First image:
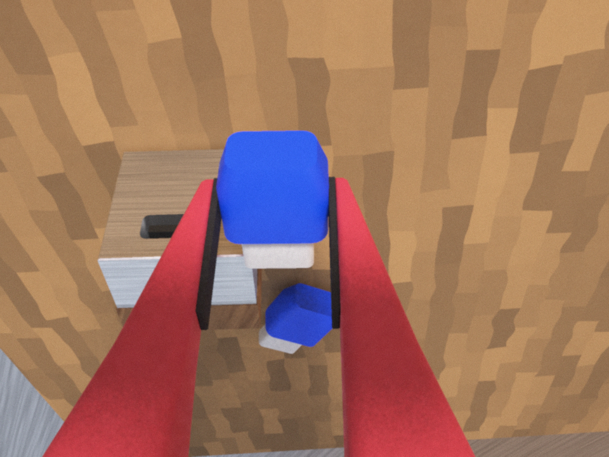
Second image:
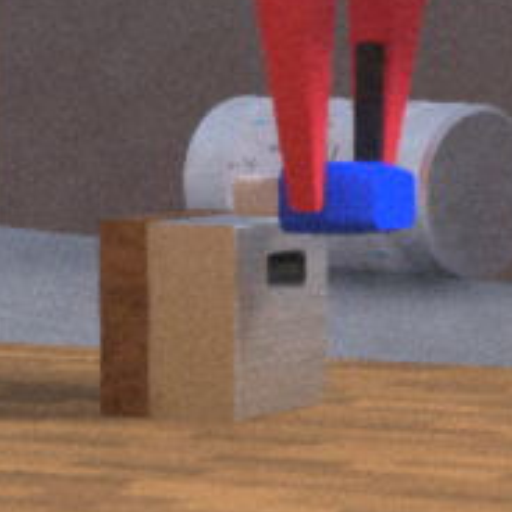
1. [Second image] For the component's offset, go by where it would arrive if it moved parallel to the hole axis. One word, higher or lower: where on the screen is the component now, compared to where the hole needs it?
higher
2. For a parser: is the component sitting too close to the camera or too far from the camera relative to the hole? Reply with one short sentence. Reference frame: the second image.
It is too close to the camera.
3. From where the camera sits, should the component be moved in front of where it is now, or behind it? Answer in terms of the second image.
behind
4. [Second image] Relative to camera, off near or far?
Near
